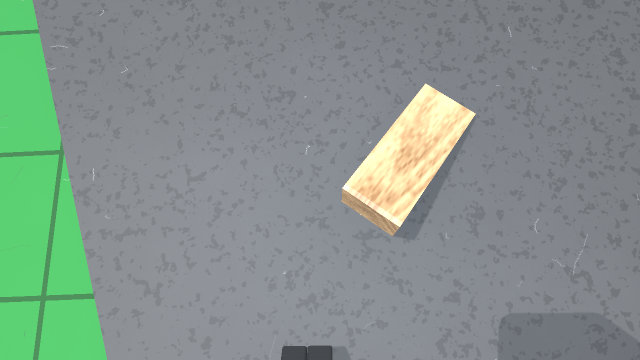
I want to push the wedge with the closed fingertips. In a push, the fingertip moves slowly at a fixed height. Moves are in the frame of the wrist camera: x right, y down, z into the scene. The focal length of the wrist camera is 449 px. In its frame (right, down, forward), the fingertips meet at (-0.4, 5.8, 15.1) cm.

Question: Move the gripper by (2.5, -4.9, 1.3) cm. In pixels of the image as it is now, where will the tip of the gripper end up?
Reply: (377, 205)

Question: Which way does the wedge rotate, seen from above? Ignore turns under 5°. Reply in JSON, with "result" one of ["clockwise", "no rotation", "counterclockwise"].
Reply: {"result": "no rotation"}

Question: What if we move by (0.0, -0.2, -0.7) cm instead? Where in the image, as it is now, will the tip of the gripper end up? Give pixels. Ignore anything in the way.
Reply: (307, 354)
